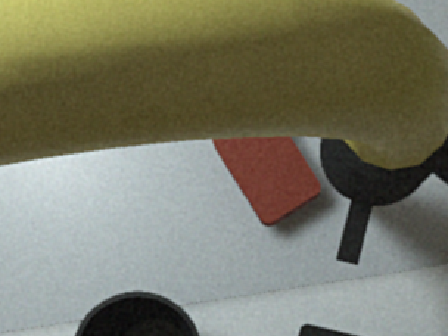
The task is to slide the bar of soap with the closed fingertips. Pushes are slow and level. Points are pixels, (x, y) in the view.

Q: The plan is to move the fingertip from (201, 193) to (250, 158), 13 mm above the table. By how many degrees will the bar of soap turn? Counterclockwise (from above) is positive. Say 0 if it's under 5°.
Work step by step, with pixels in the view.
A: In the view, it goes mostly right.
The center of mass is at (266, 166).
The push's line passes above the center of mass.
Pushing right, above the center of mass, turns it clockwise.
Answer: -24
